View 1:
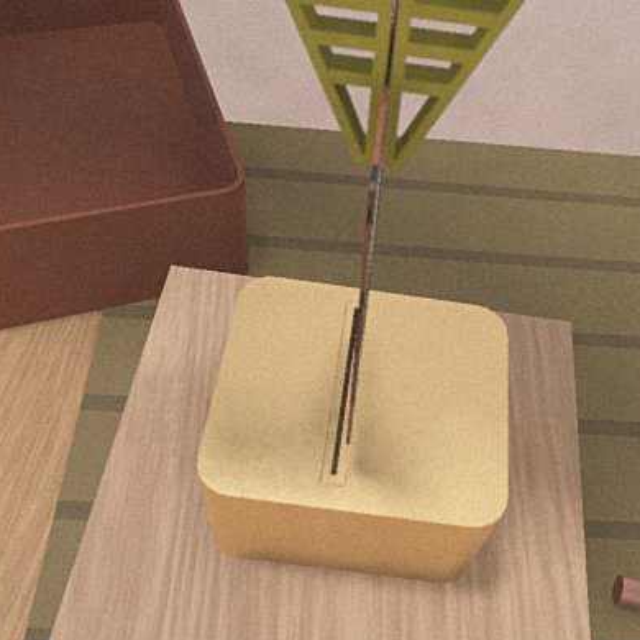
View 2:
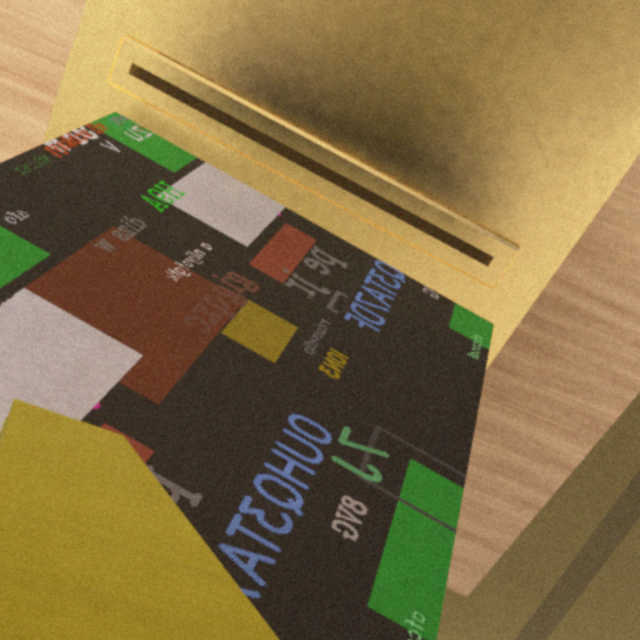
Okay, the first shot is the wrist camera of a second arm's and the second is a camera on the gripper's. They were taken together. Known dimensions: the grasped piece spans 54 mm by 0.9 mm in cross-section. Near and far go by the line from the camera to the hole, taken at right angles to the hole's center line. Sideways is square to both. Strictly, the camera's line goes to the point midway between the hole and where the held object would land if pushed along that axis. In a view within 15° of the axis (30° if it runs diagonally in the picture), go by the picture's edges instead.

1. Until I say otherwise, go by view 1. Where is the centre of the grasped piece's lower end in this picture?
[359, 351]

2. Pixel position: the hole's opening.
[346, 385]

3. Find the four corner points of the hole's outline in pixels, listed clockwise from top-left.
[354, 309], [359, 309], [337, 472], [331, 471]

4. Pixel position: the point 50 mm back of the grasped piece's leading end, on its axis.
[373, 219]

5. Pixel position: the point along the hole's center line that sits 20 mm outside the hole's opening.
[351, 342]

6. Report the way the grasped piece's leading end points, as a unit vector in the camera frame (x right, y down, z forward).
[-0.08, 0.48, 0.87]

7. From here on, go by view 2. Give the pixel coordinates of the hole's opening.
[311, 165]

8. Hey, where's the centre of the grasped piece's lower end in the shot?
[302, 220]

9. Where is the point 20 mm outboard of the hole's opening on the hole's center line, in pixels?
[282, 210]

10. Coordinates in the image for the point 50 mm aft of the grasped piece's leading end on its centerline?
[170, 373]

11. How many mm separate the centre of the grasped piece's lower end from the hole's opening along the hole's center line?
12.9 mm

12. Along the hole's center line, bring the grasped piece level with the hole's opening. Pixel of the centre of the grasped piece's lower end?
[319, 190]

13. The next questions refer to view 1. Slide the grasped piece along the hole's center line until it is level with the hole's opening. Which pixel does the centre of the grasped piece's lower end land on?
[355, 378]

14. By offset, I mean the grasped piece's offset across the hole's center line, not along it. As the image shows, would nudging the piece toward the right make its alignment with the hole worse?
Yes

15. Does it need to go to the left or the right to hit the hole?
left

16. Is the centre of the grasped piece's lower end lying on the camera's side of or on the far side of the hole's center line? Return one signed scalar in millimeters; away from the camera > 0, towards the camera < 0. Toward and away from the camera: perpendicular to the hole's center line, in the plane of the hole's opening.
2.5

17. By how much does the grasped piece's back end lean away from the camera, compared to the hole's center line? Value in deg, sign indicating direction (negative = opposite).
-3

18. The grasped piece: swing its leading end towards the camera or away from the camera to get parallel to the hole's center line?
towards

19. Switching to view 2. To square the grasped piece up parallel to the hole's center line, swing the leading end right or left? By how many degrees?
left, 4°

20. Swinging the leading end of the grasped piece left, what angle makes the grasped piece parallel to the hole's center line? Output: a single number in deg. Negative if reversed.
4

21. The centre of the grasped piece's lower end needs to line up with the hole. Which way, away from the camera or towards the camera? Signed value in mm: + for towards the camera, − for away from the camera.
2.2
